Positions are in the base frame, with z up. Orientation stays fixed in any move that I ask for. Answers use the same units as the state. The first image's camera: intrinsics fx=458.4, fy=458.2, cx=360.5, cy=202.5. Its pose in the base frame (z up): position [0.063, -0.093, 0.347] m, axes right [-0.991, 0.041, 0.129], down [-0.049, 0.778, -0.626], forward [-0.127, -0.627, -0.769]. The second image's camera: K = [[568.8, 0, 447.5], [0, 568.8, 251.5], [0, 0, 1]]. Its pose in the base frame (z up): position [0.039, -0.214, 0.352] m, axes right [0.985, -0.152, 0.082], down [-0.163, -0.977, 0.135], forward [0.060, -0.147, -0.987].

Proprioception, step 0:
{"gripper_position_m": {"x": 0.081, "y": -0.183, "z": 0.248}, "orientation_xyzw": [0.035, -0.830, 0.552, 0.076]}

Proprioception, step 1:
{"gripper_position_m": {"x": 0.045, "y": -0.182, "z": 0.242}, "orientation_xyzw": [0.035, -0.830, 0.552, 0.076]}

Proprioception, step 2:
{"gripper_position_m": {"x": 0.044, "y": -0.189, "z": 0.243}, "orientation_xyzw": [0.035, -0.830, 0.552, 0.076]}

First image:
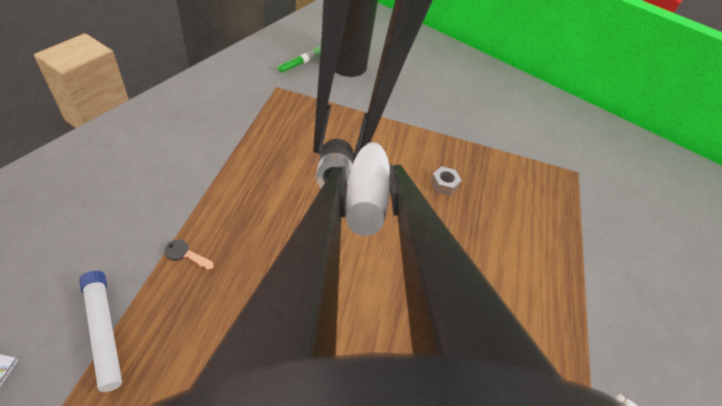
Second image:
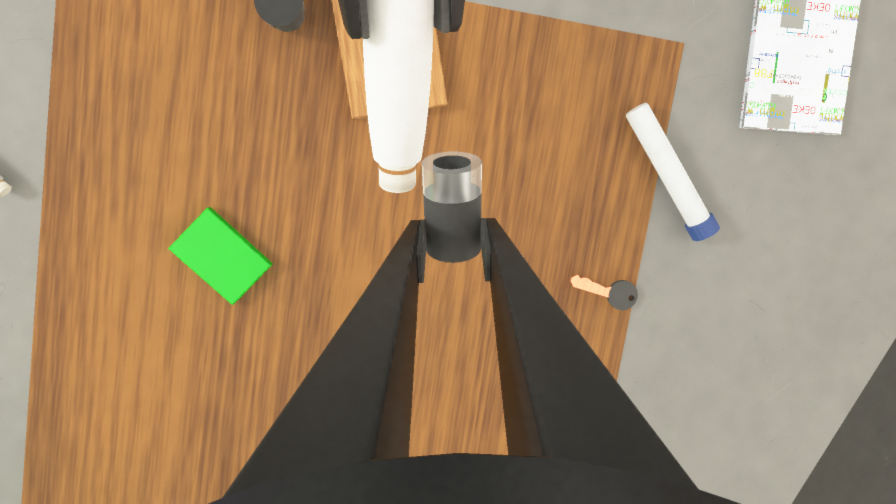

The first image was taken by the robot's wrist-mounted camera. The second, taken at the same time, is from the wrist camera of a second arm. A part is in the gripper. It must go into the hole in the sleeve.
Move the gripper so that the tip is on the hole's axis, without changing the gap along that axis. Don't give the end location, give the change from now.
{"x": 0.014, "y": 0.004, "z": -0.012}
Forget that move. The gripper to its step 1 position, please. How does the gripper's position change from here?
{"x": 0.001, "y": 0.007, "z": -0.001}
